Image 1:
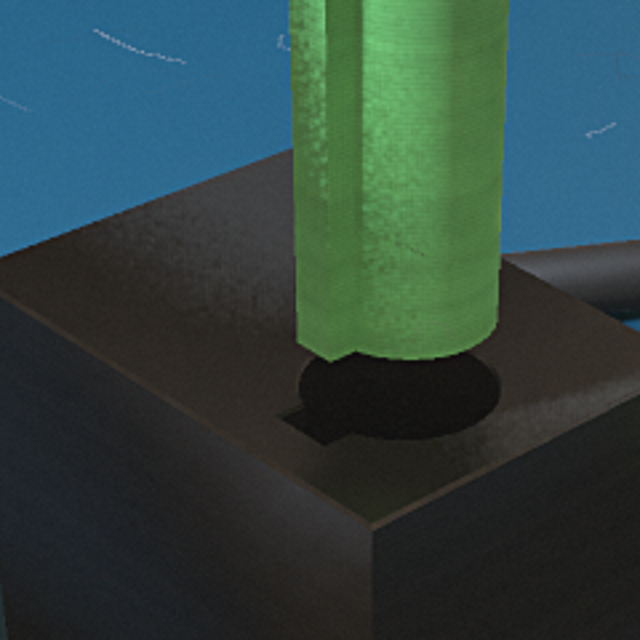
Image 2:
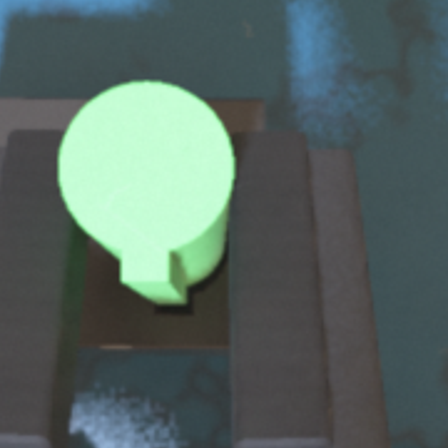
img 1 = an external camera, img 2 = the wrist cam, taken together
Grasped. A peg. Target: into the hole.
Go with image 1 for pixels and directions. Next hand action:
It's lined up and straight, so slide it straight in.
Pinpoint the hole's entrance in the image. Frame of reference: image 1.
(399, 384)
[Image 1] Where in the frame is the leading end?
(405, 311)
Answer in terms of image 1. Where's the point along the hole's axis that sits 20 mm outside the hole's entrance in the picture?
(400, 176)
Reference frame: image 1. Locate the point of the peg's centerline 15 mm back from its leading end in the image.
(407, 151)
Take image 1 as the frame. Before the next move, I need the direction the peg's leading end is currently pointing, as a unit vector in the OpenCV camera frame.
[-0.09, 0.75, 0.65]
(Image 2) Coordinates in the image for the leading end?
(172, 235)
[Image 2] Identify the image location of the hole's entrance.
(173, 243)
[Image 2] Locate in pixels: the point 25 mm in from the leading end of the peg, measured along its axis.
(166, 221)
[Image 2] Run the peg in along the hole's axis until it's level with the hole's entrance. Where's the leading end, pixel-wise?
(173, 239)
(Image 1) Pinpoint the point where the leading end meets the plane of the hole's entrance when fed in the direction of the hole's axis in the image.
(405, 381)
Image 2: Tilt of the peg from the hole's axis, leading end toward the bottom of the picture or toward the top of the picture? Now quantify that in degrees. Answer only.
0°
